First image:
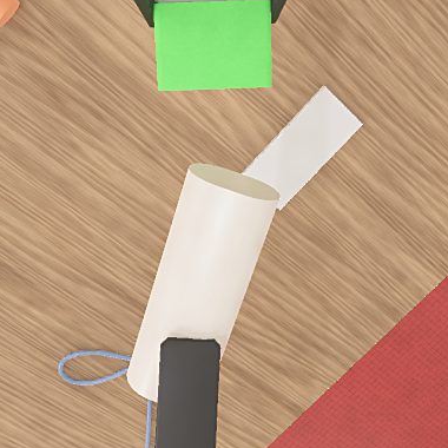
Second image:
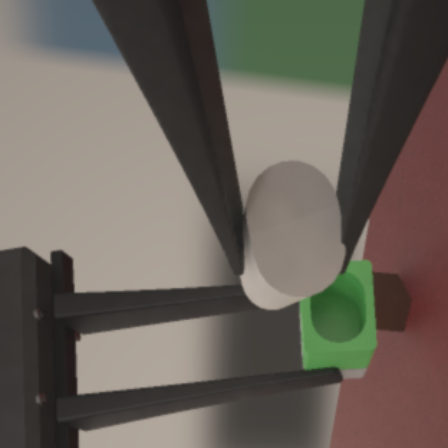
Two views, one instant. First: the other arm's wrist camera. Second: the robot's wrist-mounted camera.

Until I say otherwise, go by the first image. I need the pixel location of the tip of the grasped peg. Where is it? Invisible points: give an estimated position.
(234, 181)

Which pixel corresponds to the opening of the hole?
(215, 88)

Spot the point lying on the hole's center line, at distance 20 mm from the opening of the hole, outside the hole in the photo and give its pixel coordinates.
(217, 156)

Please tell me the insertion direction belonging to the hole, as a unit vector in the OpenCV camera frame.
[-0.03, -0.98, -0.20]

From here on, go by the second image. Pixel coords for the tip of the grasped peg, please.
(269, 266)

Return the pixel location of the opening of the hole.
(338, 306)

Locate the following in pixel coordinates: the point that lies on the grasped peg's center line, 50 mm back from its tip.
(288, 241)

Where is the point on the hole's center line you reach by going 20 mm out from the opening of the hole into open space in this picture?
(342, 280)

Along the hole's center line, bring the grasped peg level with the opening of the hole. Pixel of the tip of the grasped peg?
(272, 297)

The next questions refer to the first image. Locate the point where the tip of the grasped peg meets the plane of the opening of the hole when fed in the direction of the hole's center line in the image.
(231, 88)

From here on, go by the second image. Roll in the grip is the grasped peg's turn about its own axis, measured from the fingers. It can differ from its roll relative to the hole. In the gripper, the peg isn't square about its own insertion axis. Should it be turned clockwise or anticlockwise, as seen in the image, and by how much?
clockwise, 11°

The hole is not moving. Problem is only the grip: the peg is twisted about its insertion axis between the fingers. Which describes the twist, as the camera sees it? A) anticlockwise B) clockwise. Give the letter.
A

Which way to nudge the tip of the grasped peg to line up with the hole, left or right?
Right

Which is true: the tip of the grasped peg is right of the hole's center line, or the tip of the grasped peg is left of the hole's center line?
Left

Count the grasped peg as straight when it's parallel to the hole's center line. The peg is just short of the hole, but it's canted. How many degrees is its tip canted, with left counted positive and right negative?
+8°

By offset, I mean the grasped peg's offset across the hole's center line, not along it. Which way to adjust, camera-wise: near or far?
Near.

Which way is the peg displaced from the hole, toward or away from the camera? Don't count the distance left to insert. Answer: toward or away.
away

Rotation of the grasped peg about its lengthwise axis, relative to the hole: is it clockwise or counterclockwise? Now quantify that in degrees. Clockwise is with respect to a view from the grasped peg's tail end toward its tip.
Counterclockwise, 10 degrees

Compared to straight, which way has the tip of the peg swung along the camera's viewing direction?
Away from the camera

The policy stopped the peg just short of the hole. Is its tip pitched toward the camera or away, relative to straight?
Its tip is pitched away from the camera.

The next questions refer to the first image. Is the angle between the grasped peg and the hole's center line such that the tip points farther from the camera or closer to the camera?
Closer
